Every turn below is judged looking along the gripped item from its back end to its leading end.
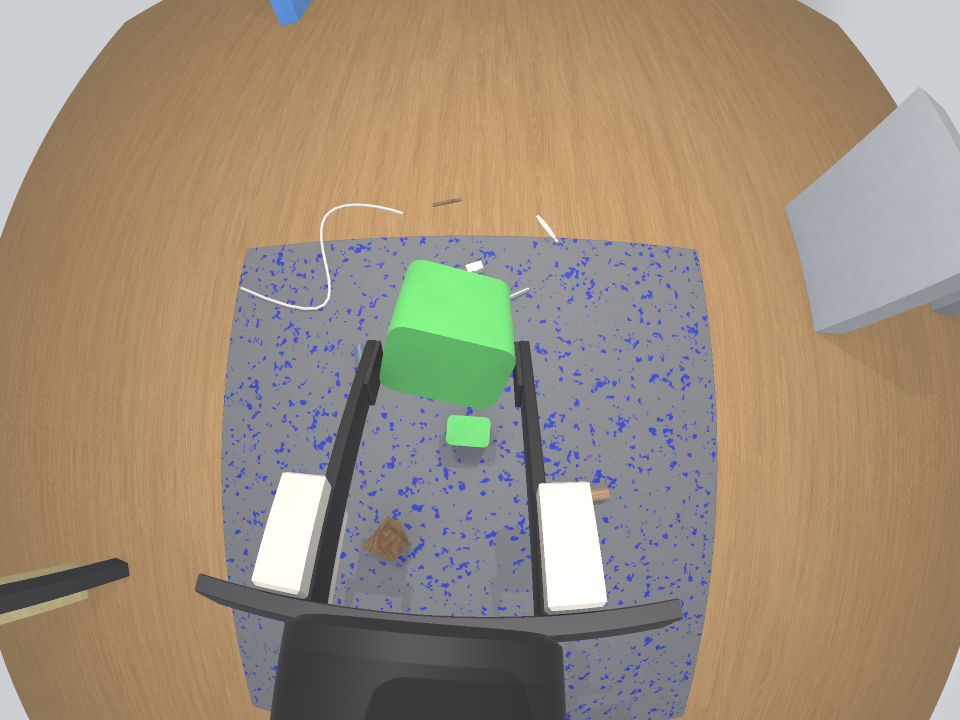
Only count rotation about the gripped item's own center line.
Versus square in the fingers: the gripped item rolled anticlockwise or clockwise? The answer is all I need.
Clockwise
